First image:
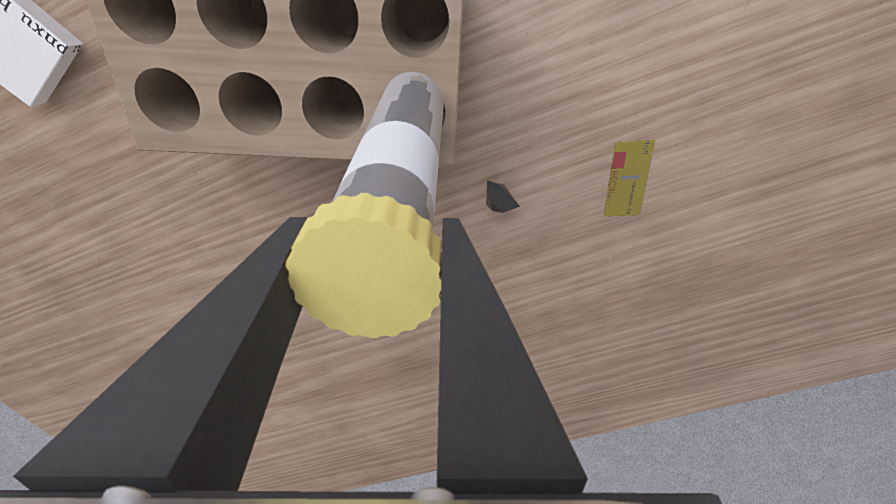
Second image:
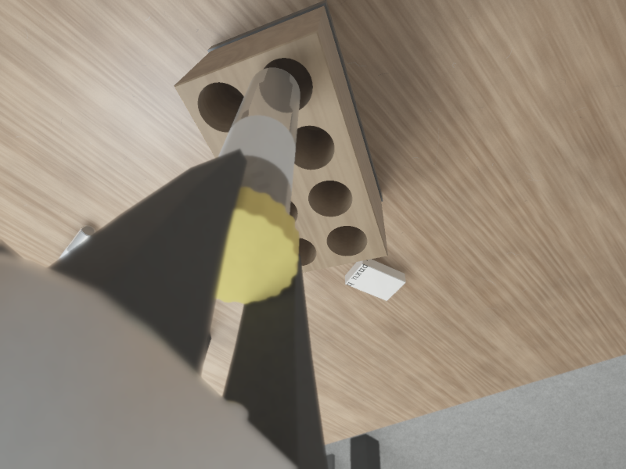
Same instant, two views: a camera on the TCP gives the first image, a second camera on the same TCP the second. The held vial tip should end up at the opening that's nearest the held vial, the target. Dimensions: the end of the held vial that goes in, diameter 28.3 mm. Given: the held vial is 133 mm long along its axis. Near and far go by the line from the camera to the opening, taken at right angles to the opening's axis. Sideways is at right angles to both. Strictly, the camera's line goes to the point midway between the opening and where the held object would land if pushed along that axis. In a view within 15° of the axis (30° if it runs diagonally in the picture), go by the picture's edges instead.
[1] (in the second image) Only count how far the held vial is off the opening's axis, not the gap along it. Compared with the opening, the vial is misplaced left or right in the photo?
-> Left
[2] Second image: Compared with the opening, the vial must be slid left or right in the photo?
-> Right
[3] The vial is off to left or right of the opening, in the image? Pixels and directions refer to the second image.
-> Left
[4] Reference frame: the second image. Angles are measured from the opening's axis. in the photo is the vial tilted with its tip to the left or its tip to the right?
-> left
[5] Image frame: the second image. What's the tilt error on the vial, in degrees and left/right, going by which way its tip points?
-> 3° left
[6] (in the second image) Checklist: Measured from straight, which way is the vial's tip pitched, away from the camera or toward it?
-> The tip is pitched 2° away from the camera.
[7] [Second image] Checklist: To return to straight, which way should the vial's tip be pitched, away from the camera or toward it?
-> The tip should be pitched 2° toward the camera.
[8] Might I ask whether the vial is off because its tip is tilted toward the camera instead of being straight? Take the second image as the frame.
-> No
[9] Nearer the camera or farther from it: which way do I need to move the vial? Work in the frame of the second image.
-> Nearer the camera.
